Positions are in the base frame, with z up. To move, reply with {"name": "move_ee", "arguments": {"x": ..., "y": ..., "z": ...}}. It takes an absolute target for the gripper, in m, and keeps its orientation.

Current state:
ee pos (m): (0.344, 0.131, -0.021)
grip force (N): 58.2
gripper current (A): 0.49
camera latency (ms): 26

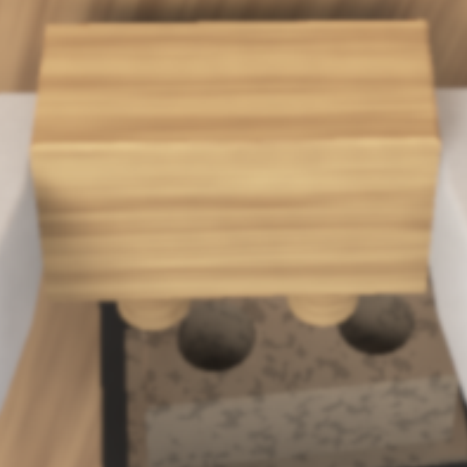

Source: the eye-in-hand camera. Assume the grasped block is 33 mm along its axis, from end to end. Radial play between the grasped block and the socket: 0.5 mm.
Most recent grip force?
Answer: 58.2 N
